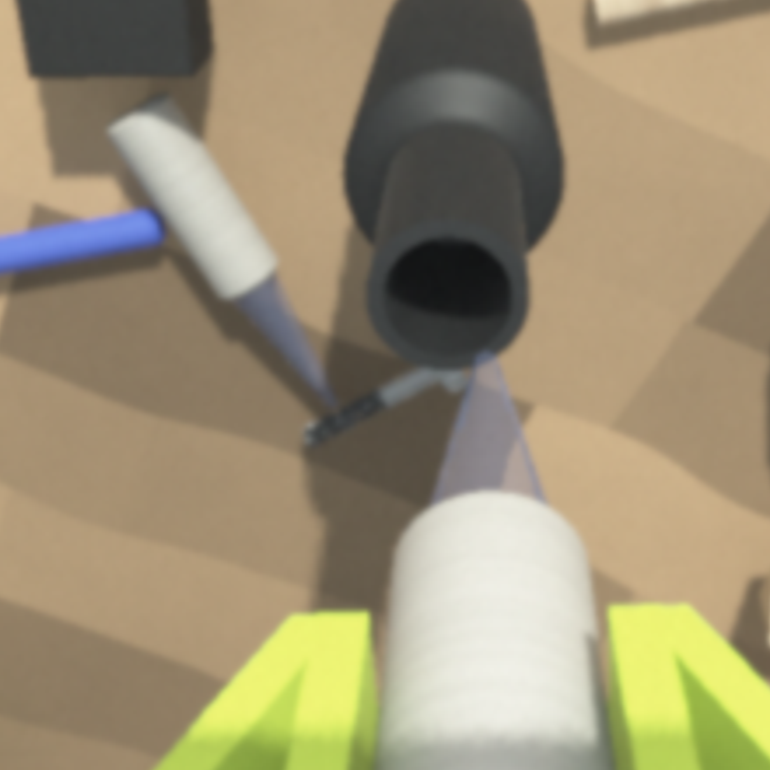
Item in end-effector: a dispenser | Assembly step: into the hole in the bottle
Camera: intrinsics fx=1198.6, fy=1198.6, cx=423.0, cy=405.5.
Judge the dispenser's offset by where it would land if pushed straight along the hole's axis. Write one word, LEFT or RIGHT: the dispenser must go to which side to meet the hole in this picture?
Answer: LEFT
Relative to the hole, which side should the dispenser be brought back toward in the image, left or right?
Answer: Left
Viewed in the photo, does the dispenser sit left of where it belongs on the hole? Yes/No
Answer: No
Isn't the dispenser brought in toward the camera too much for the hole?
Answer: No
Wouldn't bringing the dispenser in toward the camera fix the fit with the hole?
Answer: Yes
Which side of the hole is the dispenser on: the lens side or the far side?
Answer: the far side
